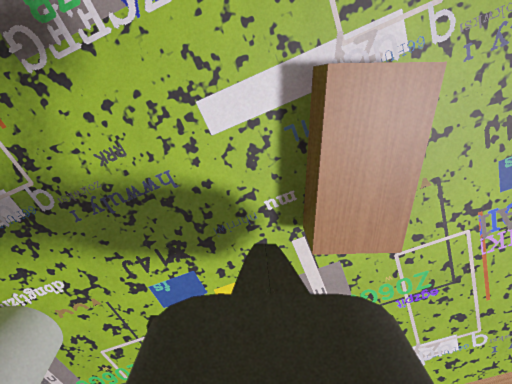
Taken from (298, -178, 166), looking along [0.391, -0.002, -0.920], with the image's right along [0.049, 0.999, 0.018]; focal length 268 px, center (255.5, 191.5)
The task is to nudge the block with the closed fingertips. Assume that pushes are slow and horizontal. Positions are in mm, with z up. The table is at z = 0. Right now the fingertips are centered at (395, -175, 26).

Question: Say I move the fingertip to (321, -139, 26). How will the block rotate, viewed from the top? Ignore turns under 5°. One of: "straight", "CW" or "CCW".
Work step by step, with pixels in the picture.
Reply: The push goes from (264, 247) to (329, 121).
In the picture, it goes mostly up.
The center of mass is at (358, 162). Projected to the push's height, it's at (365, 168).
The push's line passes left of the center of mass.
Pushing up, left of the center of mass, turns it clockwise.
Answer: CW
